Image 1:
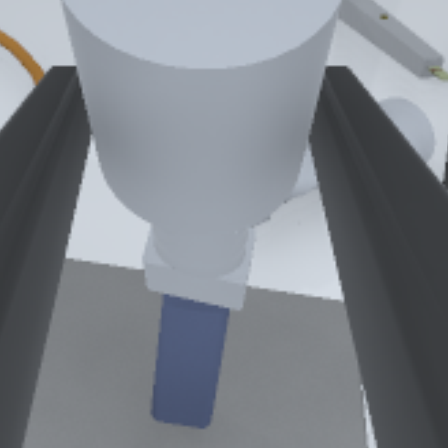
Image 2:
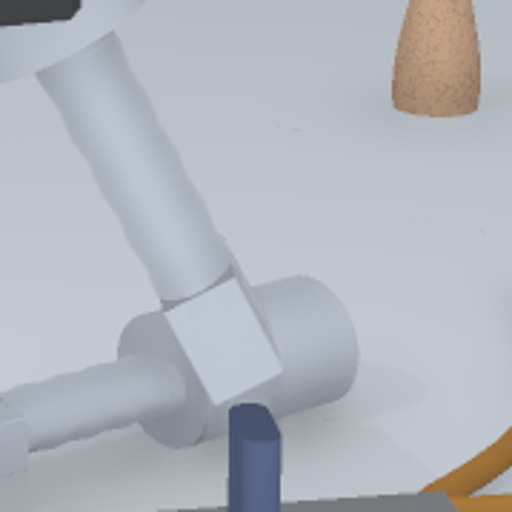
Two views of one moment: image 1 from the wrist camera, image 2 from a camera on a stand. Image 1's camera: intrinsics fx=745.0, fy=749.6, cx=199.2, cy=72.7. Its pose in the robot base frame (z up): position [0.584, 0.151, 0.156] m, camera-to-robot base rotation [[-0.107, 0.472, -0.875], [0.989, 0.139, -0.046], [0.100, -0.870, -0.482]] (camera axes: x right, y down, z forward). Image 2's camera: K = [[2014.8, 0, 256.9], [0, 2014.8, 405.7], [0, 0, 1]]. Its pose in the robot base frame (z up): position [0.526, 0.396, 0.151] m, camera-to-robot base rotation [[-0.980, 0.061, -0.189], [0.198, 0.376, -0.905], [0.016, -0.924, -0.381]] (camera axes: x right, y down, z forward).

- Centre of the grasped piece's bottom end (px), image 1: (199, 274)
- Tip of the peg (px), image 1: (196, 300)
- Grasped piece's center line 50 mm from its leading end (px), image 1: (199, 147)
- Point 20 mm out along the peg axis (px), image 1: (207, 221)
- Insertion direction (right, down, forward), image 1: [-0.10, 0.87, 0.48]
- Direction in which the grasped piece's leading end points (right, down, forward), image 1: [0.00, 0.57, 0.82]
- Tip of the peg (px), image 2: (254, 422)
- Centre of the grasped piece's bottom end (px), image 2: (243, 364)
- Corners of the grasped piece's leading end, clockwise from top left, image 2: (203, 357), (270, 323), (286, 372), (215, 408)
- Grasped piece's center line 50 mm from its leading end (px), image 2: (65, 34)
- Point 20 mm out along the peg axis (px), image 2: (257, 282)
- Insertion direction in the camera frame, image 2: [-0.02, 0.92, 0.38]
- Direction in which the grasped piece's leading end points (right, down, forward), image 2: [0.44, 0.81, 0.39]
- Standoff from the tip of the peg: 8.4 mm
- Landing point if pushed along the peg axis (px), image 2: (242, 422)
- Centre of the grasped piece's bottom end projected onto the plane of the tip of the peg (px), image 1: (195, 306)
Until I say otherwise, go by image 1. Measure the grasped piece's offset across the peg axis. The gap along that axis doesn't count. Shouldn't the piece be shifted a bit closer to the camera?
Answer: No
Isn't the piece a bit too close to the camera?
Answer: Yes
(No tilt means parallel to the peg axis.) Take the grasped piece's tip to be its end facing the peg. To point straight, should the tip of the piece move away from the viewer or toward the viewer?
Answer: toward
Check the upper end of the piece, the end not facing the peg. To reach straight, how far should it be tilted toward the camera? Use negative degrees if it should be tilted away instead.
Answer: -27.0°
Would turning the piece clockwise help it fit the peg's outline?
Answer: No.
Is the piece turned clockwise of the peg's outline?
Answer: Yes.
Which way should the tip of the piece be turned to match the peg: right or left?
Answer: Left
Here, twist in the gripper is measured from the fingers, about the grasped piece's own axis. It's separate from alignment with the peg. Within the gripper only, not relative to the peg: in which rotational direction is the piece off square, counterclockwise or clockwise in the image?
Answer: Clockwise
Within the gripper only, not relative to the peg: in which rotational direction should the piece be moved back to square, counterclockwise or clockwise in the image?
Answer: Counterclockwise
